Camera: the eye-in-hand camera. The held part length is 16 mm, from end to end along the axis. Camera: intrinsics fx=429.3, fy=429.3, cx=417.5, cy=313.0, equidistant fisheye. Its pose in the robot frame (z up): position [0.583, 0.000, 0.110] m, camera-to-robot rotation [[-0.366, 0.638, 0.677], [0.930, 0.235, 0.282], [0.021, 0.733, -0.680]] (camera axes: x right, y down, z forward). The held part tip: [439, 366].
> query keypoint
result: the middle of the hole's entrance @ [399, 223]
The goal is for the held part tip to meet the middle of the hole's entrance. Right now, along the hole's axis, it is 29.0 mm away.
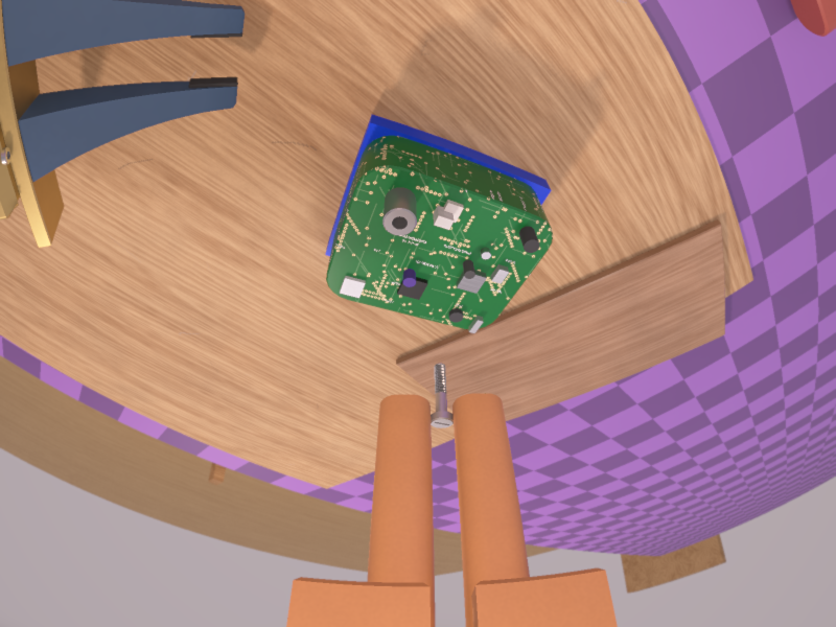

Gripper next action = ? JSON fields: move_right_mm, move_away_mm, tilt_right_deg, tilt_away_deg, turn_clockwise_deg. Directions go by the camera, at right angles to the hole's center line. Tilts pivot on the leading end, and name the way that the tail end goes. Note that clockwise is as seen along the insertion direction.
{"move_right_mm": -9.2, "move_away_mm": -24.3, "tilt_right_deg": 1, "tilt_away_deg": -3, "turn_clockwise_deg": 0}
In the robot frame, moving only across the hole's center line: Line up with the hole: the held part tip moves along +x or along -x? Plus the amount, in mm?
-x, 18.8 mm
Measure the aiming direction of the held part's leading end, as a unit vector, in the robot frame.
[-0.05, 0.00, -1.00]
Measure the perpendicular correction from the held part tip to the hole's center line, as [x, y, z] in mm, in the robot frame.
[-18.8, -17.9, 0.0]
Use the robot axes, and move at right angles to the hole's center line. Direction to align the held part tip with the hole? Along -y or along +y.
-y
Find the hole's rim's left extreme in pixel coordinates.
[391, 223]
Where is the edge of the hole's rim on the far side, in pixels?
[400, 229]
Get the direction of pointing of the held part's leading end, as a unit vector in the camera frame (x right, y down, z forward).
[0.00, -0.77, 0.64]
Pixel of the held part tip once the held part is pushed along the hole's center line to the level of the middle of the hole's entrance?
[434, 287]
